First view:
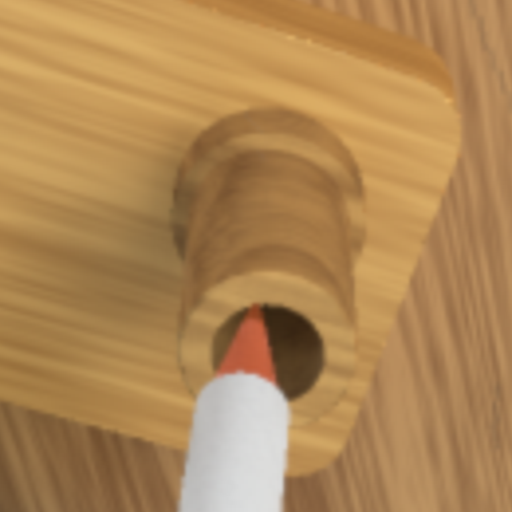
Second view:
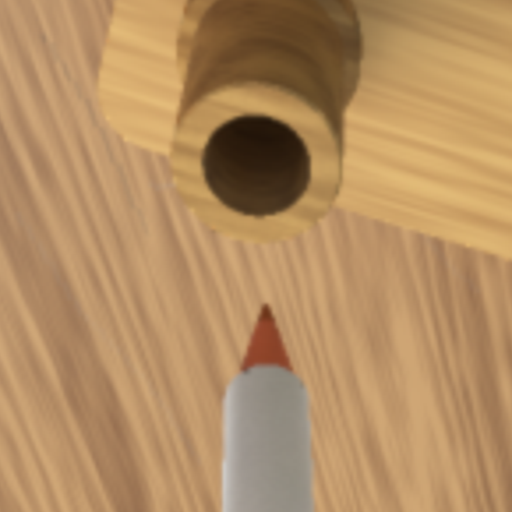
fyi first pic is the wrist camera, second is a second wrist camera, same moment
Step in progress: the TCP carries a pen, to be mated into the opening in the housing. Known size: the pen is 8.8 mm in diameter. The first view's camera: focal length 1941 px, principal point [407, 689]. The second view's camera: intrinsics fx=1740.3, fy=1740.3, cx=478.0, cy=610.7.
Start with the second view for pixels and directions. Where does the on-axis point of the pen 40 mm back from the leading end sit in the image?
[268, 504]

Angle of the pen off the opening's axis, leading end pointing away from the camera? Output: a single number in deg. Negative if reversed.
+1

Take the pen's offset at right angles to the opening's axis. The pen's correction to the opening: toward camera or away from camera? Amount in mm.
Toward camera, 11.8 mm.

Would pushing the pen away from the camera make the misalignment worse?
Yes

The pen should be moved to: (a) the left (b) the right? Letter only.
a

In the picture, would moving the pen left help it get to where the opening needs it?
Yes

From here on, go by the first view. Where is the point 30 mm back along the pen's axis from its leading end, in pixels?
[235, 468]

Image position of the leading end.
[255, 306]

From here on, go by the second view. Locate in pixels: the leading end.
[266, 307]

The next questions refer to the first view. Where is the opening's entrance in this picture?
[267, 355]

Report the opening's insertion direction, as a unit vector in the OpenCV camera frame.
[-0.05, -0.63, 0.78]

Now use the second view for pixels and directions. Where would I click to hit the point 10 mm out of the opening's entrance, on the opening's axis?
[252, 205]

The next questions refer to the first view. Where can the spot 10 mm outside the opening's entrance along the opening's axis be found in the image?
[267, 402]

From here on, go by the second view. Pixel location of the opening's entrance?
[256, 166]

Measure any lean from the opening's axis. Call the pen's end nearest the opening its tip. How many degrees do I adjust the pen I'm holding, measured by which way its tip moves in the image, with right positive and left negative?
3°

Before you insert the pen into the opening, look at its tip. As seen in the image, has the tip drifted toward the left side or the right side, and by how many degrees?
The left side, 3 degrees

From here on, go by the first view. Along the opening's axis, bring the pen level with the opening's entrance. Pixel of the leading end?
[256, 255]

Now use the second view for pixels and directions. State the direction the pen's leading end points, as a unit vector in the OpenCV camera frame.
[-0.10, -0.62, 0.78]

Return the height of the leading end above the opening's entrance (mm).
11.4 mm

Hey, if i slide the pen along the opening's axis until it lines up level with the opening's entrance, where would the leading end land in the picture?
[270, 260]

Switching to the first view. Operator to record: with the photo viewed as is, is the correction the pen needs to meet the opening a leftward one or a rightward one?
Rightward

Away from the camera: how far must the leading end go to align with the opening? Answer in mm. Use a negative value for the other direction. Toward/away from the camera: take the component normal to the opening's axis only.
+12.0

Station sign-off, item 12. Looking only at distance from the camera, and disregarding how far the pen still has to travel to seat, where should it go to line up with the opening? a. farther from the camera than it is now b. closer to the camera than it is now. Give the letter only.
a
